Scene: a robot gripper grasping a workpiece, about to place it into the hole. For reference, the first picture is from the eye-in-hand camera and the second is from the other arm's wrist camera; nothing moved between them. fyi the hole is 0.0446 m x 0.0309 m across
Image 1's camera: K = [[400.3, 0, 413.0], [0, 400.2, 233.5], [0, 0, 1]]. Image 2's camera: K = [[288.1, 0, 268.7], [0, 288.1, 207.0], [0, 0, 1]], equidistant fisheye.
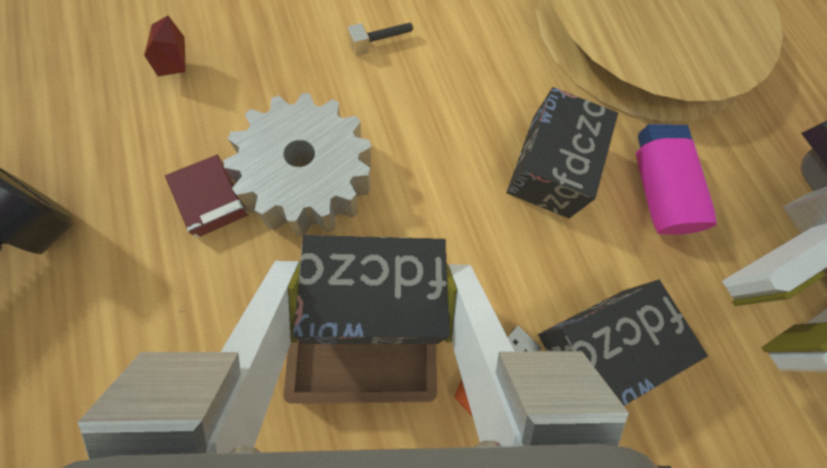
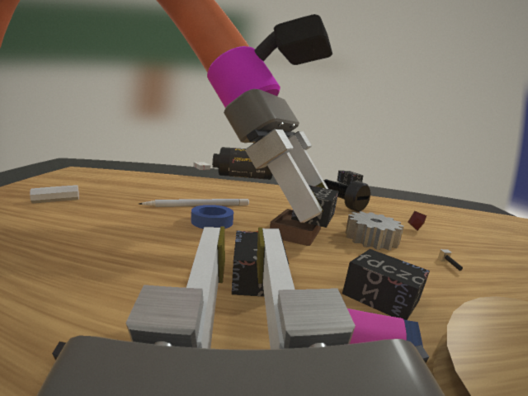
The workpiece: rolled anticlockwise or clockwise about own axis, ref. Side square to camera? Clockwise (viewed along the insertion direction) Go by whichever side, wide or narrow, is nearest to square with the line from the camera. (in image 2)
clockwise

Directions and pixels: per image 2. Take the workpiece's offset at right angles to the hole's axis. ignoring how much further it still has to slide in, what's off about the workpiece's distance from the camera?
it's too close

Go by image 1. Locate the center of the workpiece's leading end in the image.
(373, 299)

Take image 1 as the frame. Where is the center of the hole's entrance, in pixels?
(363, 344)

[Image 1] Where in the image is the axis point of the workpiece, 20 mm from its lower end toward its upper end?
(374, 286)

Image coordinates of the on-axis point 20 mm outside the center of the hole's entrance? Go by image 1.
(361, 340)

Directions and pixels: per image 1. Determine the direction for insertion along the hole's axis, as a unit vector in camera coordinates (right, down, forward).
[-0.09, 0.31, 0.94]

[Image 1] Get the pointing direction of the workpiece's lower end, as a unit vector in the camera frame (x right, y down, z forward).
[-0.10, 0.34, 0.93]

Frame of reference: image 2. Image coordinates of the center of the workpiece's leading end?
(314, 216)

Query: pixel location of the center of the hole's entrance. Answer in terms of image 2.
(298, 218)

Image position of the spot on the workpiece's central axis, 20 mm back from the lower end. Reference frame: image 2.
(318, 195)

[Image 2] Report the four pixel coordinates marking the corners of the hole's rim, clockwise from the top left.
(274, 222), (289, 209), (319, 216), (309, 229)

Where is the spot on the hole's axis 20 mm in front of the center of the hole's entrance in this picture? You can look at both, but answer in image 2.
(301, 197)

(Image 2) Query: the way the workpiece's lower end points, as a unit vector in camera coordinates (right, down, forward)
[-0.13, 0.95, 0.29]

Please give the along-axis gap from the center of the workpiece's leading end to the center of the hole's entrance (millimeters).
6.0 mm

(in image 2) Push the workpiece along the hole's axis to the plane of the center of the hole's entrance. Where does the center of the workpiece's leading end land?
(313, 223)

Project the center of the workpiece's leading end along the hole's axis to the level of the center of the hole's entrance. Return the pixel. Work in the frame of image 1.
(373, 302)

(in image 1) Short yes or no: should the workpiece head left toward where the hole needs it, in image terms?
Yes

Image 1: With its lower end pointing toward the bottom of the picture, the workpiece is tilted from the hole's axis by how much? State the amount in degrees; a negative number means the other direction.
2
